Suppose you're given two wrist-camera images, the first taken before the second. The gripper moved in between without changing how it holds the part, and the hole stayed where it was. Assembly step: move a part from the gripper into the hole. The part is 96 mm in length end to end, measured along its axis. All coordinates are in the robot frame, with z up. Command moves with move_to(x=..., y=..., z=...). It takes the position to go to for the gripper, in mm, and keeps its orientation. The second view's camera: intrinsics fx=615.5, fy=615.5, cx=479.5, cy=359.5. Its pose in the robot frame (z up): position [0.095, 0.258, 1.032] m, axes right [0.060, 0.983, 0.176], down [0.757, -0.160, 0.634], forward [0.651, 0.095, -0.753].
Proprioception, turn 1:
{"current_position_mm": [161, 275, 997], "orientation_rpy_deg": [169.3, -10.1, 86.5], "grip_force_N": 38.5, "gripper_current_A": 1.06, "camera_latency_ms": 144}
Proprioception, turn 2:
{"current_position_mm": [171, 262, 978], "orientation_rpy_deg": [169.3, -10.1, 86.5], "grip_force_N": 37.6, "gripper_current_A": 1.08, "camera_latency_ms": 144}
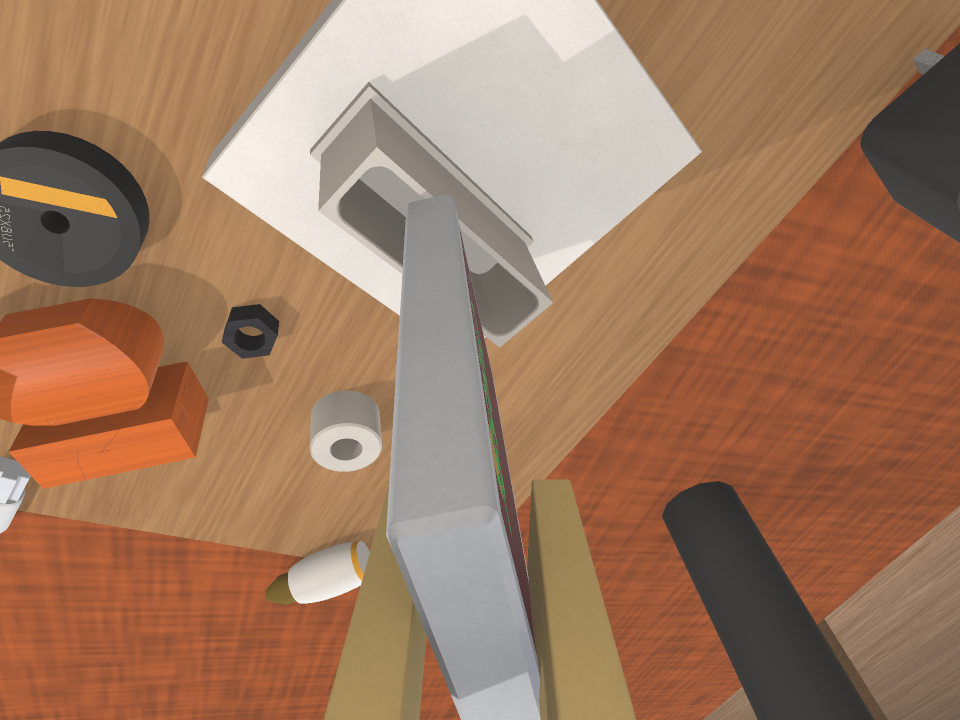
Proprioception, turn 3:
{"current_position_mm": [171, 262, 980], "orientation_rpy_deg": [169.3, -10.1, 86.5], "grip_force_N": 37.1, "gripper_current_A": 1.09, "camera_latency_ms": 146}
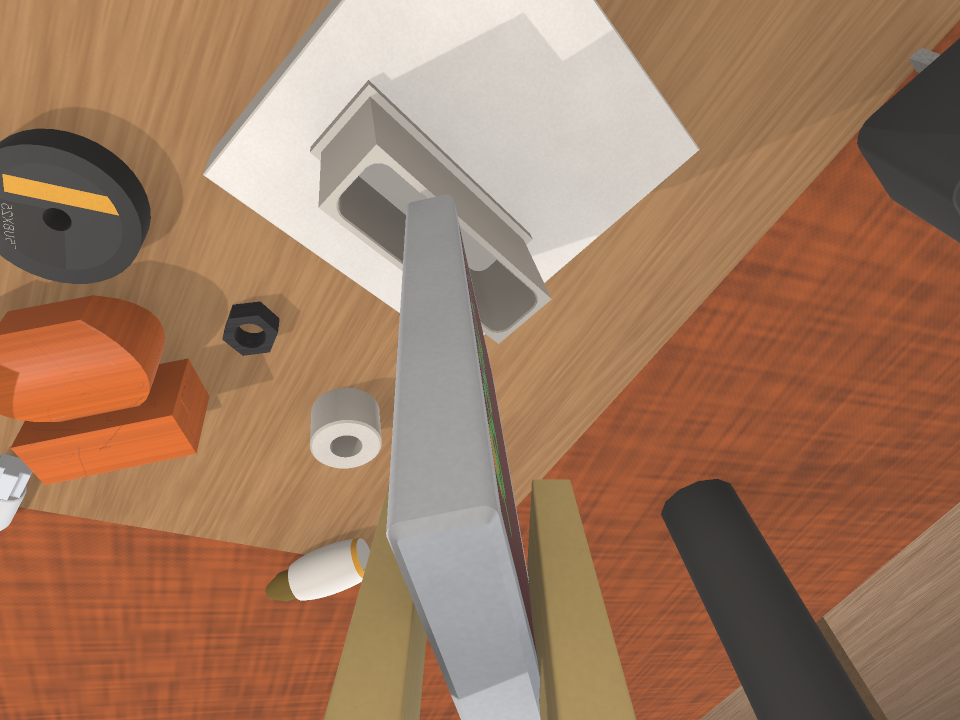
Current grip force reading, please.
37.1 N
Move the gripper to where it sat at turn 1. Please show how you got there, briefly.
Now at [171, 262, 980]
Move by [-10, 13, 17]
x: 171 - 10 = 161
y: 262 + 13 = 275
z: 980 + 17 = 997
So: move_to(x=161, y=275, z=997)
